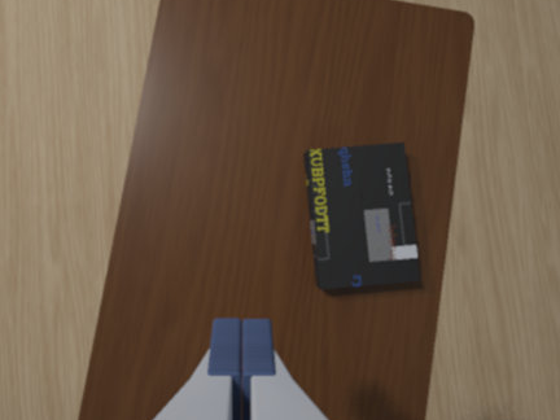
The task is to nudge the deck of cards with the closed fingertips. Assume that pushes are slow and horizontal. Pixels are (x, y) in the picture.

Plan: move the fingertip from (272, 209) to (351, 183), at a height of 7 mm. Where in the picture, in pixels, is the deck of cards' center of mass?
(359, 215)

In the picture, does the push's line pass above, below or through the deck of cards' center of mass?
Above it

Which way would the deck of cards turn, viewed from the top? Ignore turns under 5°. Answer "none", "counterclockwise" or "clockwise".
clockwise
